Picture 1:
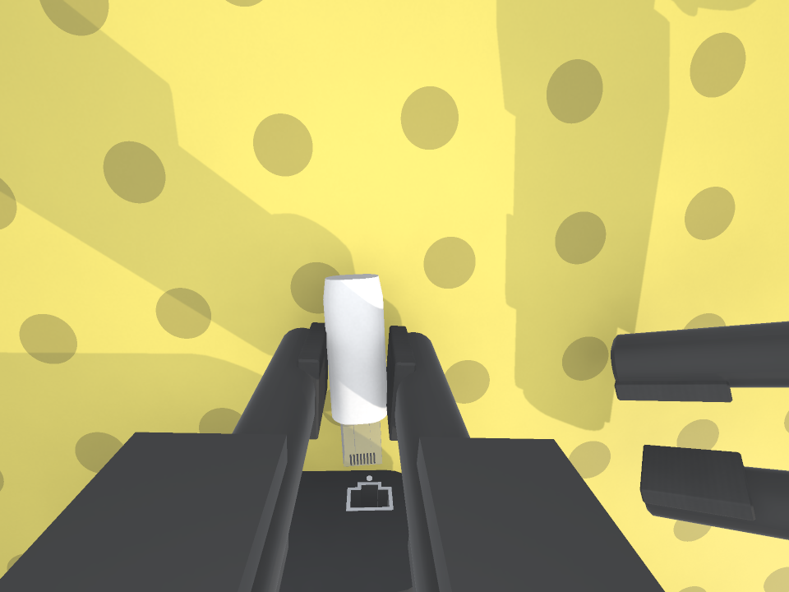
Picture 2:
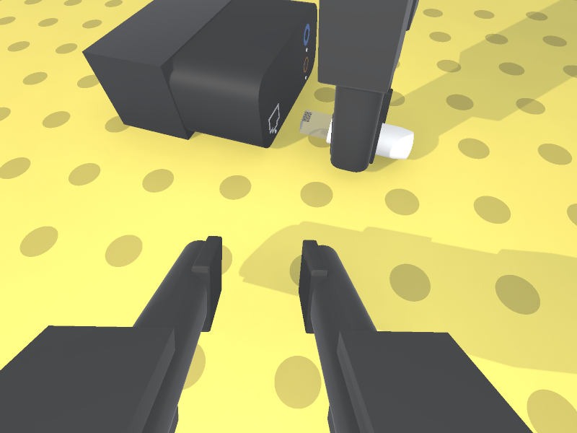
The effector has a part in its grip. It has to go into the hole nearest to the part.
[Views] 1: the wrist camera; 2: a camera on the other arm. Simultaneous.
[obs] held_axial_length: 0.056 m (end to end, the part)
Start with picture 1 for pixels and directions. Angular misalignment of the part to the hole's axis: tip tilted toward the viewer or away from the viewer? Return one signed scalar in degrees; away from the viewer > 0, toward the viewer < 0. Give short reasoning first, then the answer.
If it were straight, the part would be seen about 51° from end-on
It's seen about 57° from end-on
Its back end leans 57 - 51 = 6° away from the viewer, so its tip points toward the viewer
=> -6
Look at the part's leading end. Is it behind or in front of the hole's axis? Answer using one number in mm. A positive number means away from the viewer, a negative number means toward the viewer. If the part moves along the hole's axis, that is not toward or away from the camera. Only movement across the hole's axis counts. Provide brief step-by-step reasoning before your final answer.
Picture 1: tip at (363, 459), hole at (369, 498)
Picture 2: tip at (302, 120), hole at (274, 118)
Let g be the gap along the axis, d the offset away from picture 1's camera, and s the offset to the right in picture 1
s ≈ -2.3 mm
In picture 1 it looks 10.6 mm out along the axis: 0.73 g + 0.69 d + 0.01 s = 10.6
In picture 2 it looks -1.8 mm across the axis (down is positive): 0.78 d + 0.63 s = -1.8
Solving: g = 15.0 mm, d = -0.5 mm
=> -0.5
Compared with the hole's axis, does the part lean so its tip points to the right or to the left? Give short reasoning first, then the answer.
Tip at (363, 459)
50 mm back along its center line: (353, 299)
If it were straight, that would be at (366, 302)
The difference has a component of 13.2 px to the left
At about 3.61 px/mm, that's 13.2 / 3.61 = 3.7 mm
Its back end leans asin(3.7 / 50) = 4° that way, so its tip points to the right
=> Right
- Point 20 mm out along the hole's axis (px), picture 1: (371, 444)
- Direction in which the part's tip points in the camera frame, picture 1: [0.04, 0.98, 0.18]
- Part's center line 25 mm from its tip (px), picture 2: (348, 131)
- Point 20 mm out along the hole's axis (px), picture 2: (309, 126)
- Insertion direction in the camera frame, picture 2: [-0.94, -0.26, 0.21]
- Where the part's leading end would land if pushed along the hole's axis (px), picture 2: (275, 115)
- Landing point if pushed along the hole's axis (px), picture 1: (362, 499)
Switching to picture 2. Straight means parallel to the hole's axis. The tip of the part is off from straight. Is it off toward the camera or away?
toward
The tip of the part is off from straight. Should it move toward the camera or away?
away
